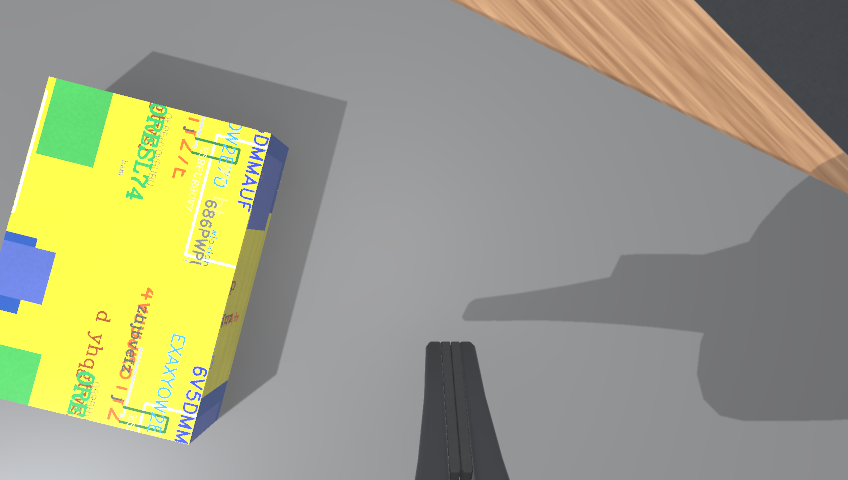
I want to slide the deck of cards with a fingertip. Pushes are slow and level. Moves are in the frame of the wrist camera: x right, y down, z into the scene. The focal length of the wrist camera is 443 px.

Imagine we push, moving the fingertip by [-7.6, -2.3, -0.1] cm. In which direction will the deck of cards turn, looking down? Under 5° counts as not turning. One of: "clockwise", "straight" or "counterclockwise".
straight

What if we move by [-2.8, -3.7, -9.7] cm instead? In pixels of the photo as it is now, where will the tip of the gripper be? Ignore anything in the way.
[28, 84]
